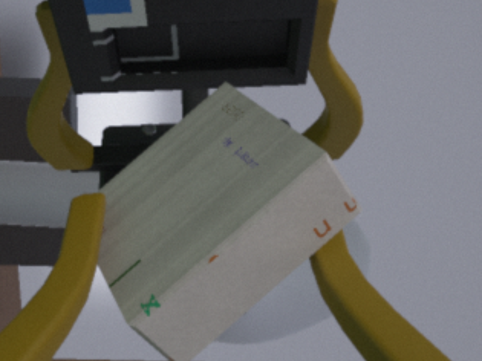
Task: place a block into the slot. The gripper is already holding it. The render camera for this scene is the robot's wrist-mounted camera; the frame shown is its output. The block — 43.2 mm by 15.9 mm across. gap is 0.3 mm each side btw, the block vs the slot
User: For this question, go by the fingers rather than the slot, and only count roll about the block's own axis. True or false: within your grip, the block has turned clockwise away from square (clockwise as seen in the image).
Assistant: False
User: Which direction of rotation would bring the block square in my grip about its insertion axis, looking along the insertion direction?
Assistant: Clockwise
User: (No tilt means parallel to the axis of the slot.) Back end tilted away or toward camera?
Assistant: toward
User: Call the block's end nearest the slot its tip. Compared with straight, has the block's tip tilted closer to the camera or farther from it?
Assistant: Farther from the camera.
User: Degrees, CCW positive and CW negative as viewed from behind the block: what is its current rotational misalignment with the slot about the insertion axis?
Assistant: 26.1°
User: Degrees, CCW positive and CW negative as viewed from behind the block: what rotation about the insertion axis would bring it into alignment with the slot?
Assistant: -26.1°
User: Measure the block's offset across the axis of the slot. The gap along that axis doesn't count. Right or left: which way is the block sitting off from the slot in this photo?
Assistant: left
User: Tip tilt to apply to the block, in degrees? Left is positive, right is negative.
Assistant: -22.3°
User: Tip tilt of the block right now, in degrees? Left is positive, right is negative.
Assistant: +22.3°
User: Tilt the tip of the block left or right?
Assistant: Right
